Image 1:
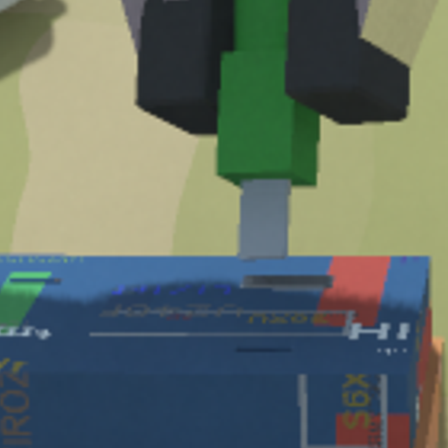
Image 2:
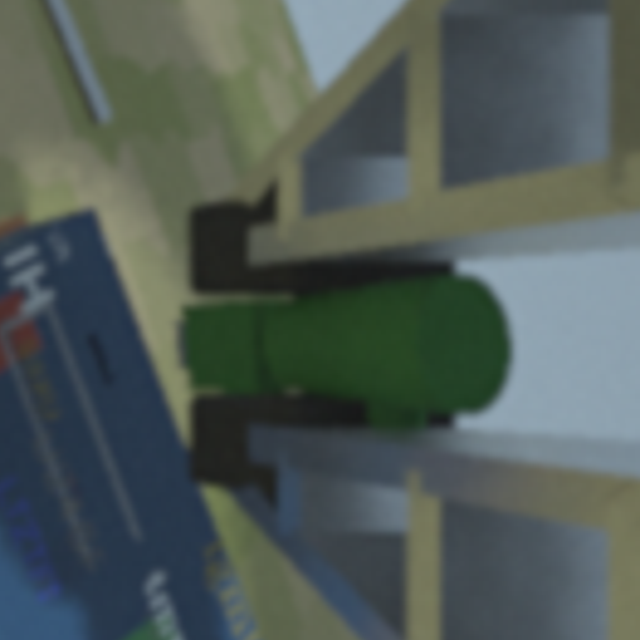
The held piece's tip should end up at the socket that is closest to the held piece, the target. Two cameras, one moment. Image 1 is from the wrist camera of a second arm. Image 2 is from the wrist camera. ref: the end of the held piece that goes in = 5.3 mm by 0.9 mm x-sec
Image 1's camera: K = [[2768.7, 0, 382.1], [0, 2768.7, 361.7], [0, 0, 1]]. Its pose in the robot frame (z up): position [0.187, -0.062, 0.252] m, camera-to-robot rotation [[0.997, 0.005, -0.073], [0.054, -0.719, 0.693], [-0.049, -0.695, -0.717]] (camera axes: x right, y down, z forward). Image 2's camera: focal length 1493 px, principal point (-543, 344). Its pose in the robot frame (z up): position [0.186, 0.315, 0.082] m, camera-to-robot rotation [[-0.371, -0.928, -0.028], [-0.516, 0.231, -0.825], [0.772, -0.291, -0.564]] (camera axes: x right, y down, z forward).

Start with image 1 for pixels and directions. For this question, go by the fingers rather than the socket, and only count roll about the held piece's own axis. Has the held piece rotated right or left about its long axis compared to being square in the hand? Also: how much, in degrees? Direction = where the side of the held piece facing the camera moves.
Can't tell exactly from this view: somewhere between 1.0° right and 31.0° right. I'd look again from closer, or from another side.
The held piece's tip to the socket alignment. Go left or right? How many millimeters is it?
Left, 0.1 mm
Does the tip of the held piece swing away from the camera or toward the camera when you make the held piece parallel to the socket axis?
Away
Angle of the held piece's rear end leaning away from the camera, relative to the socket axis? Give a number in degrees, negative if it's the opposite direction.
28.4
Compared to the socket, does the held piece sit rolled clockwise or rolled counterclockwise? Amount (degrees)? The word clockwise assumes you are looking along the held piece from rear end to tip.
Can't tell exactly from this view: probably between 32.0° clockwise and 2.0° clockwise. A closer look or another angle would help.
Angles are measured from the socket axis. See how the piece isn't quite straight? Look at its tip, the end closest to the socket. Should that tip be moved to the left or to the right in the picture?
Right
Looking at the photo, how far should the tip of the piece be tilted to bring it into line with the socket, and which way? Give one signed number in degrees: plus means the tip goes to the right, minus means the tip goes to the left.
5.0°
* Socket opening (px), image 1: (264, 349)
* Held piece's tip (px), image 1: (262, 258)
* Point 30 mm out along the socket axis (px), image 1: (254, 71)
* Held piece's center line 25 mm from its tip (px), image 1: (274, 28)
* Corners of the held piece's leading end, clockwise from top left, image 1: (237, 258), (283, 257), (287, 259), (240, 260)
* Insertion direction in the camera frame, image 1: [0.02, 0.95, 0.33]
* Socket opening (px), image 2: (101, 359)
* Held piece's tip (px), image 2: (180, 344)
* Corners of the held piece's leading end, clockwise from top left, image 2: (174, 320), (182, 319), (187, 369), (178, 370)
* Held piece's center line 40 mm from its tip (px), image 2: (426, 344)
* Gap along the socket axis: 10.0 mm
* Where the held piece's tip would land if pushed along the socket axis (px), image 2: (101, 358)
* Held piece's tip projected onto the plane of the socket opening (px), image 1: (265, 349)
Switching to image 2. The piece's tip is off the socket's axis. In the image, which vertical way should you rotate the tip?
Down
